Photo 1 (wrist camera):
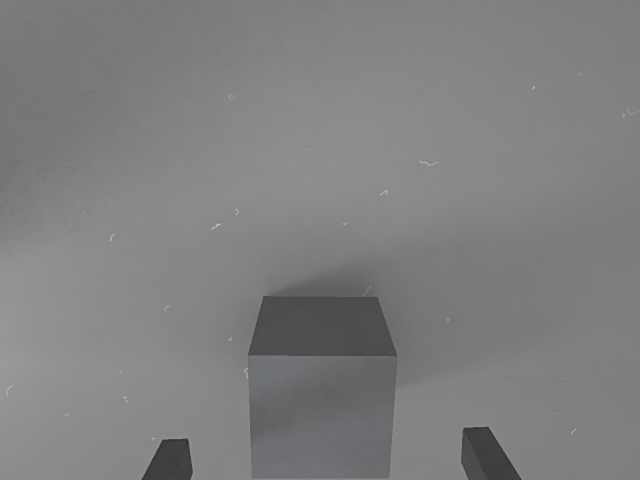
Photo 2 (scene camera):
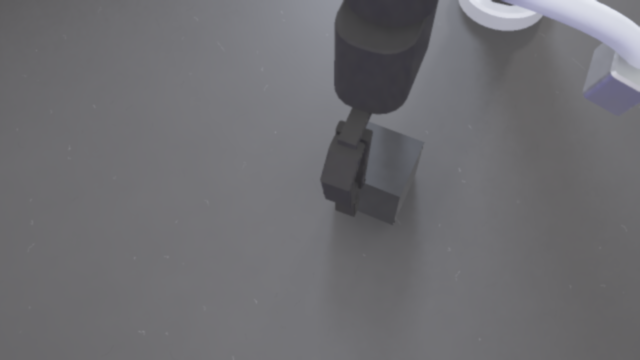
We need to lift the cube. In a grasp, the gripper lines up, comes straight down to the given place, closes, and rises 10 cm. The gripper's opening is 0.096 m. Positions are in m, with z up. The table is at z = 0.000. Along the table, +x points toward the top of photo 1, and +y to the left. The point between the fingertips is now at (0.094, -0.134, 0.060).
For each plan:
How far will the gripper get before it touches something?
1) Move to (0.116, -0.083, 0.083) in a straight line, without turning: All the way
